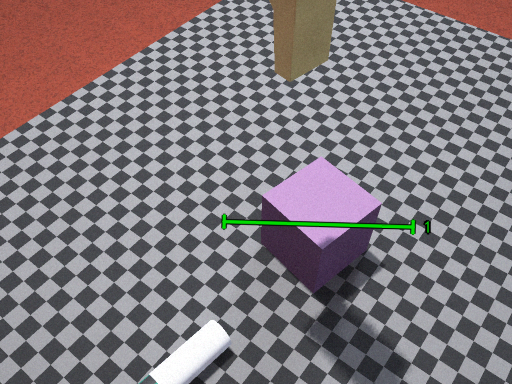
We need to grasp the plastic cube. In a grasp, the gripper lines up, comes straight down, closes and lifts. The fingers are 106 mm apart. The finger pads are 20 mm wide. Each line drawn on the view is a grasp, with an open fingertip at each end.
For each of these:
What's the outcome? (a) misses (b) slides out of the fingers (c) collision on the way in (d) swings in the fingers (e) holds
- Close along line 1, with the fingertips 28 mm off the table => e
